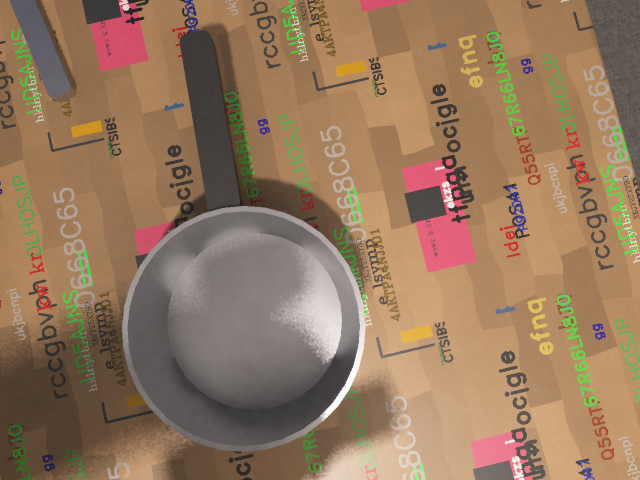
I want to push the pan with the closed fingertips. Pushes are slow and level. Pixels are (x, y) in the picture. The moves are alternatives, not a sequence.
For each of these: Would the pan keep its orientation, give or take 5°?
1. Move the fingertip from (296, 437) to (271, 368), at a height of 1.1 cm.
Yes
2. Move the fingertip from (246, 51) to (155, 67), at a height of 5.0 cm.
No
